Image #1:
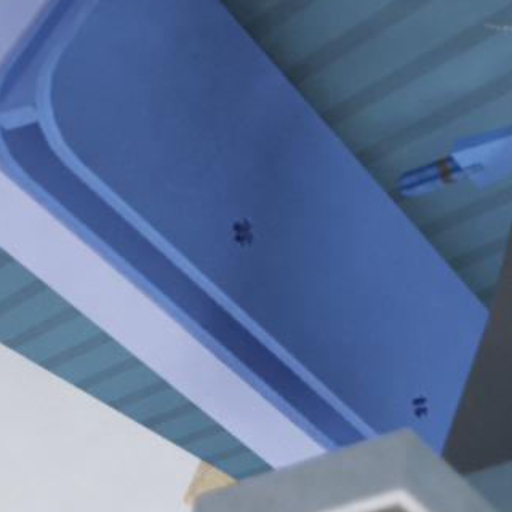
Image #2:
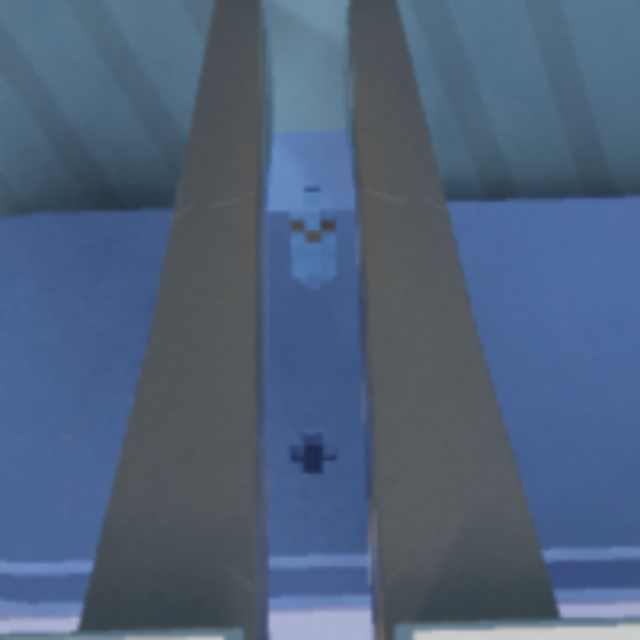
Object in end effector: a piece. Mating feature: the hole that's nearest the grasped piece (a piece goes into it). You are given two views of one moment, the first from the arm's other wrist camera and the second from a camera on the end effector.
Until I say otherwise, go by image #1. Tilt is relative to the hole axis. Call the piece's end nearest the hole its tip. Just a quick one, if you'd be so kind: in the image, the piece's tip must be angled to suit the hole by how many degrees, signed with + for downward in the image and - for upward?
-7.4°
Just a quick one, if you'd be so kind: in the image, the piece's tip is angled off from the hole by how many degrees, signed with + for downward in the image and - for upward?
+7.4°
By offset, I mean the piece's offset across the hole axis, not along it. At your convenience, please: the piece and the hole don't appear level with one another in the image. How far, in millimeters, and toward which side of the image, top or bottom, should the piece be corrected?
Toward the bottom, 2.1 mm
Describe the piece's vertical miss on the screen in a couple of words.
Too far up
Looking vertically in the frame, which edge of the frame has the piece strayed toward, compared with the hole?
The top edge
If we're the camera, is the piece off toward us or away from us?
away from us
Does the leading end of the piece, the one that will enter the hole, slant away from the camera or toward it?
toward
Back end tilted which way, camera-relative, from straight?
Away from the camera.
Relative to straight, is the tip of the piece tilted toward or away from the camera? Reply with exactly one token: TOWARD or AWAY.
TOWARD
